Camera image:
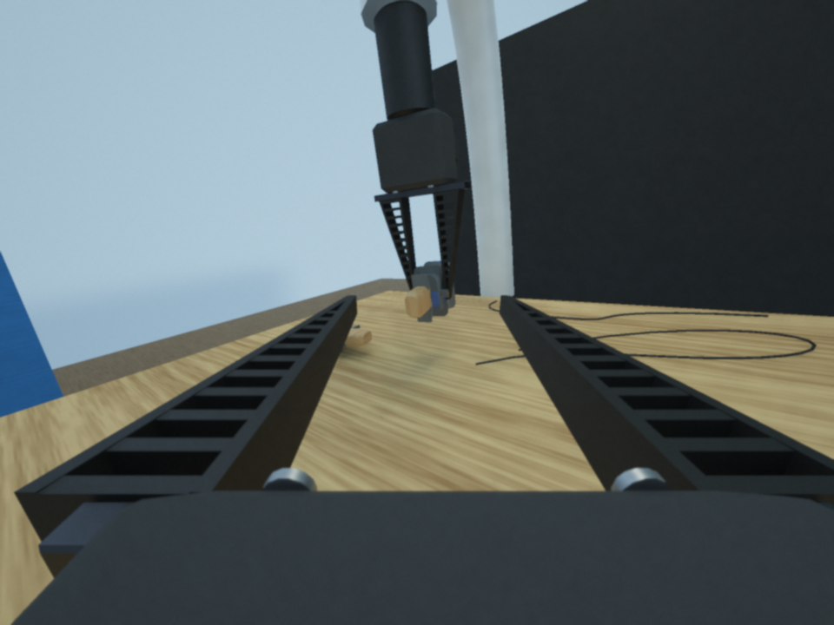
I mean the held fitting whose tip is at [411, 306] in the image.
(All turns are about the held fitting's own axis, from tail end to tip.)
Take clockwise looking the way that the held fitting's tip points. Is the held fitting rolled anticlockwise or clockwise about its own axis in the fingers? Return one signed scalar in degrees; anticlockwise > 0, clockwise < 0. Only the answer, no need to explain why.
-0.4

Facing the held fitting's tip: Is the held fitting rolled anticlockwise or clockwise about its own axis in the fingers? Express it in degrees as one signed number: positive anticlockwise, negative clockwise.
0.4

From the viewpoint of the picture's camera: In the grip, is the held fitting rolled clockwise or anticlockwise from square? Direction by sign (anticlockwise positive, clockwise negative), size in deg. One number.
0.4
